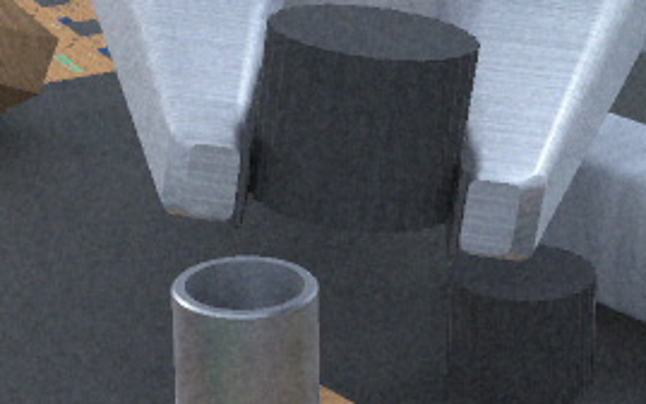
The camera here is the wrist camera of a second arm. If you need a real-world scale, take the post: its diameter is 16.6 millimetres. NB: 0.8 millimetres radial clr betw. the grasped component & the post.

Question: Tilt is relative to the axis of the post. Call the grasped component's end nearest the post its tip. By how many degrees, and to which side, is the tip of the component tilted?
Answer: 8° to the left

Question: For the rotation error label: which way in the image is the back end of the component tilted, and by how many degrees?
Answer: Right, 8°

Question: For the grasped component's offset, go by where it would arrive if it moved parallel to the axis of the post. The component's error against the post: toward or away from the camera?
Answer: Toward

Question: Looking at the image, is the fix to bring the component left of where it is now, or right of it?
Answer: The fix is to bring it left.

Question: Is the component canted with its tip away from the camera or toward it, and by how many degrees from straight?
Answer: Tip toward the camera, 3°

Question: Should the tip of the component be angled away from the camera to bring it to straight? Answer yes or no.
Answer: yes
